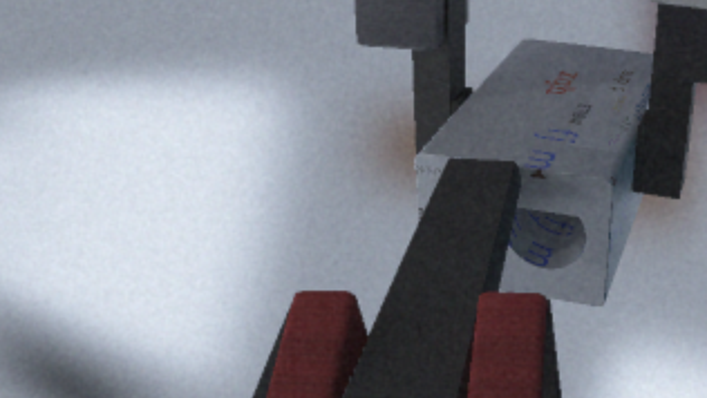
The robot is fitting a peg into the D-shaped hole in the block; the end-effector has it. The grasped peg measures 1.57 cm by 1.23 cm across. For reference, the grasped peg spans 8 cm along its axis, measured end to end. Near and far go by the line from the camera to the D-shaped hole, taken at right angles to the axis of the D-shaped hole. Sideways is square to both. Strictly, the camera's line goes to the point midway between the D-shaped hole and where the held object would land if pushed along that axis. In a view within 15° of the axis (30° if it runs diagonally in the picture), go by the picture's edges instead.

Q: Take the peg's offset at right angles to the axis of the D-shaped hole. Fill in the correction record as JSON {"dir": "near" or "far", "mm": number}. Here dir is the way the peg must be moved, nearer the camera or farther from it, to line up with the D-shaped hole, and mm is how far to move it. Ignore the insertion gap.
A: {"dir": "far", "mm": 5.1}
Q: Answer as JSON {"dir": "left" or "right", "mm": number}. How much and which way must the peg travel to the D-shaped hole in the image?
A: {"dir": "right", "mm": 16.4}
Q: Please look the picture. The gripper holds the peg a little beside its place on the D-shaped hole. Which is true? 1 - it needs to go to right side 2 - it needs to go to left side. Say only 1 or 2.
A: 1
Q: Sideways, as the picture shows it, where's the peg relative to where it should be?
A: Too far left
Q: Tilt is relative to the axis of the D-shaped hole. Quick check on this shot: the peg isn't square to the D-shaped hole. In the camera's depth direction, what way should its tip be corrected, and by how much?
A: Toward the camera, 12°
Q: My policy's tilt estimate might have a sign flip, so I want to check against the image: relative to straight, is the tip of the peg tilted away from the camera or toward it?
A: The tip is tilted away from the camera.
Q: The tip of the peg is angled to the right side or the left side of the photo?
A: It is angled to the left side.
